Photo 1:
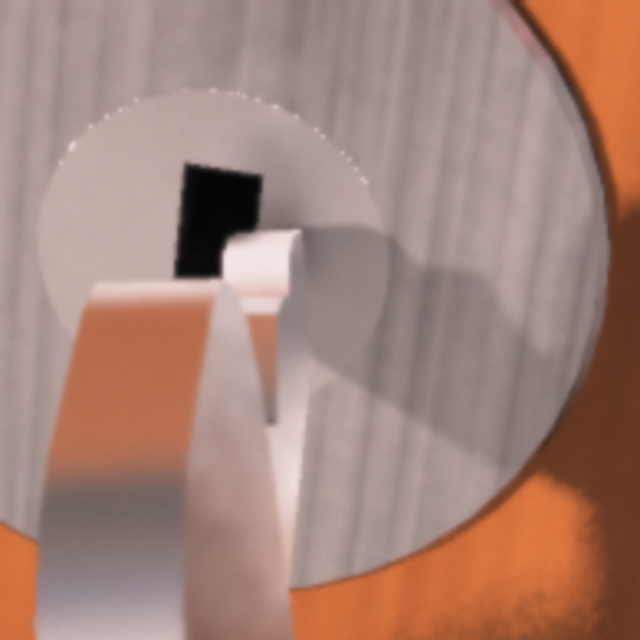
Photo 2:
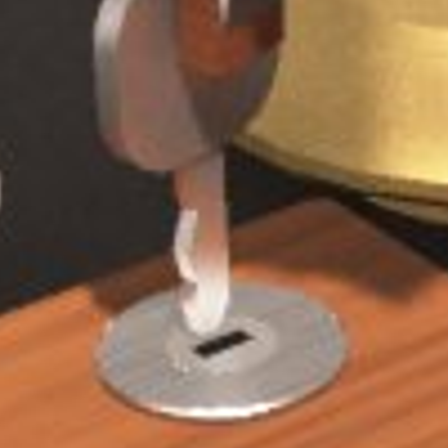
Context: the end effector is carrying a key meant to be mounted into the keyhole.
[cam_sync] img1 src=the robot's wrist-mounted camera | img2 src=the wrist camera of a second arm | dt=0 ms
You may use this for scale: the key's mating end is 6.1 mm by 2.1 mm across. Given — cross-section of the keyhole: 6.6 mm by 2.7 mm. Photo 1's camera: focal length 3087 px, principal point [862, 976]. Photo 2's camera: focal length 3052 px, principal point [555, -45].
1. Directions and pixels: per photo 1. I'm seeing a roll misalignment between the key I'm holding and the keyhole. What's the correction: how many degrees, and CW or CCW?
13° CW
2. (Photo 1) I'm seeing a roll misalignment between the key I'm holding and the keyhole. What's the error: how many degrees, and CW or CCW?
13° CCW
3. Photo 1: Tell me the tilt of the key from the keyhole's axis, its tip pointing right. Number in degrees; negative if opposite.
0
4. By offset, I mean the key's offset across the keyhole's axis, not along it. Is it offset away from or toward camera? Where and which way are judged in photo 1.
Toward
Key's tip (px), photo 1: [273, 256]
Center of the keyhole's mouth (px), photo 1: [214, 257]
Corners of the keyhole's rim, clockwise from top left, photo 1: [183, 161], [263, 174], [244, 349], [167, 337]
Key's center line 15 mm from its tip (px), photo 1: [246, 456]
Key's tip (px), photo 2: [204, 330]
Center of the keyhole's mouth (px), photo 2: [222, 343]
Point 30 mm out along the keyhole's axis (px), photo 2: [210, 98]
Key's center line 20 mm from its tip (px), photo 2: [196, 168]
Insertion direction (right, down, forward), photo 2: [0.00, 0.91, 0.41]
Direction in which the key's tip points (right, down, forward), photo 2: [0.00, 0.91, 0.41]
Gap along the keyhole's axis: 1.2 mm
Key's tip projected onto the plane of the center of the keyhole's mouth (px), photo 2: [204, 339]
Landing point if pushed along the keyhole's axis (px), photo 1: [275, 242]
